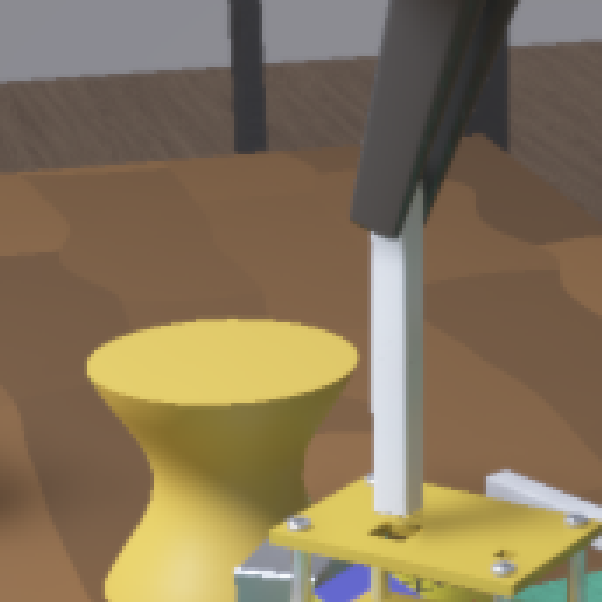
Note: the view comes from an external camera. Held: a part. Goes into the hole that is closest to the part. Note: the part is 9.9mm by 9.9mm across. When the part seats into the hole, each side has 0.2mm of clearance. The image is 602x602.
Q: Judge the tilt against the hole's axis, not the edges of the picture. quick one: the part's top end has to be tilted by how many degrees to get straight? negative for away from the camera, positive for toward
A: +4.2°
